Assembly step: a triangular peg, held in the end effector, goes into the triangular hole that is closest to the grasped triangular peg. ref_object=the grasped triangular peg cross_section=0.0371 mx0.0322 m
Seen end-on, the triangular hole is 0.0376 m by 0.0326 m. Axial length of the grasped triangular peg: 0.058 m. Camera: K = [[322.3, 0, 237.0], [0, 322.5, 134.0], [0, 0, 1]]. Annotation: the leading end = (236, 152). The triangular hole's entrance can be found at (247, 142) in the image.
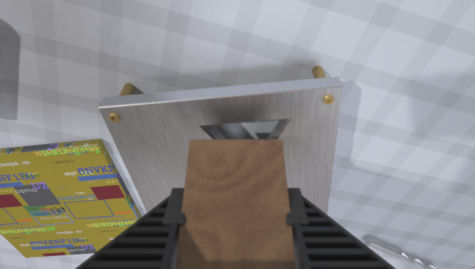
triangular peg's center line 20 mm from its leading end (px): (236, 194)
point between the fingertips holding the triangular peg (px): (236, 202)
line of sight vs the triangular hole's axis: 41 deg
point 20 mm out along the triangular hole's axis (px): (248, 174)
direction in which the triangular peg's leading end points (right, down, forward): [0.00, -0.80, 0.60]
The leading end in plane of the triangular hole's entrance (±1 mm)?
no
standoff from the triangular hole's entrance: 10.7 mm
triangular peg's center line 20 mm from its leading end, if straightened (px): (235, 188)
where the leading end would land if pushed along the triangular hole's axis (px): (236, 136)
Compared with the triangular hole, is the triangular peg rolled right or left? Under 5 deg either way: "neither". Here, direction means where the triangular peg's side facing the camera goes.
right
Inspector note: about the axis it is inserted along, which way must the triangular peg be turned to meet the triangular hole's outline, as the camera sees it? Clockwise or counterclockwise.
counterclockwise
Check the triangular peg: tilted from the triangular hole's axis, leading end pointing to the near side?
yes
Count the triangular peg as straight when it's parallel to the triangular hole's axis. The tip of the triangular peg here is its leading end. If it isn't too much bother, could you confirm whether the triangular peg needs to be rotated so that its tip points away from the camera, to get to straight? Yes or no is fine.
Yes
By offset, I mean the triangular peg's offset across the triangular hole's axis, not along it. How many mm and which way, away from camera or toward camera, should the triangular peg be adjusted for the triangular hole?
3.6 mm away from the camera.
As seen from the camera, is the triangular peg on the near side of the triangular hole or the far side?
near
